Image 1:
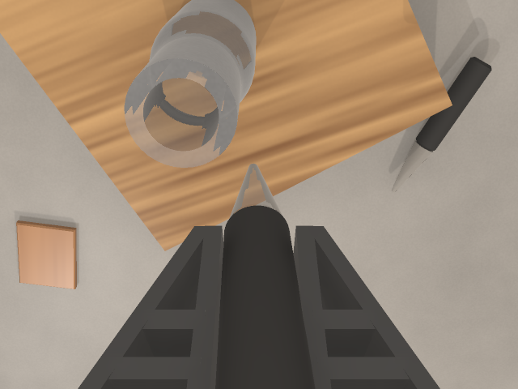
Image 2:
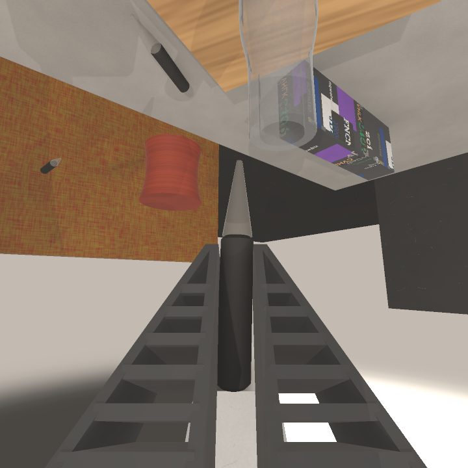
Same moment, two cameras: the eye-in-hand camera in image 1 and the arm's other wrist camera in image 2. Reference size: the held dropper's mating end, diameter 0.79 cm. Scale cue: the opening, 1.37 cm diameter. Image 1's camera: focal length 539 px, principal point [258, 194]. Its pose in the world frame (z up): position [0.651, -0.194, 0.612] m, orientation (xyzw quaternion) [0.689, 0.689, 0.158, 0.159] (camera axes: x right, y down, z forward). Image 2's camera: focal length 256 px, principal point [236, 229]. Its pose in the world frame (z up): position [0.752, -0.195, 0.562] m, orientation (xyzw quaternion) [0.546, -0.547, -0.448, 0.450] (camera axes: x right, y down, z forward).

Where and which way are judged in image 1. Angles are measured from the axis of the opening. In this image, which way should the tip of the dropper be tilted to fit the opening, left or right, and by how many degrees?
Right, 2 degrees
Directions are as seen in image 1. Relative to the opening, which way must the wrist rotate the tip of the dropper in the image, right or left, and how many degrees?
Right, 2 degrees
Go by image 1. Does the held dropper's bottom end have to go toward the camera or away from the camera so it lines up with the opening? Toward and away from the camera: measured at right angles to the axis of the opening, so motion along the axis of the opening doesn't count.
toward
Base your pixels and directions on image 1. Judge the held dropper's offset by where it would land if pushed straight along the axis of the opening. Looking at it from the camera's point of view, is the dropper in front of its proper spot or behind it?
behind
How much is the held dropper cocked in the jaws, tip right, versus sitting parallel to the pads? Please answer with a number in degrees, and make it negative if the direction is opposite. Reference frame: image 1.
-2
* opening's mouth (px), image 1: [181, 115]
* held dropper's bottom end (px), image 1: [253, 167]
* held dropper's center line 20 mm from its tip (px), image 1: [256, 227]
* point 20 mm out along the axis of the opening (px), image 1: [163, 157]
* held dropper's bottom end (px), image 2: [239, 161]
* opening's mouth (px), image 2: [282, 134]
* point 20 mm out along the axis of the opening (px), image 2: [284, 197]
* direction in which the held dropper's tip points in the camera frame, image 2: [0.03, -0.98, 0.19]
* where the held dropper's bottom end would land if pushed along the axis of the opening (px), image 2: [239, 124]
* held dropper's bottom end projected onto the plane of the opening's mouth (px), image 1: [254, 143]
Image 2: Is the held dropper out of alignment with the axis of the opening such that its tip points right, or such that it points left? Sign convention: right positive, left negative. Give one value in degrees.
+2
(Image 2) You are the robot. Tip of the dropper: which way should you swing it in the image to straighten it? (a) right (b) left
b
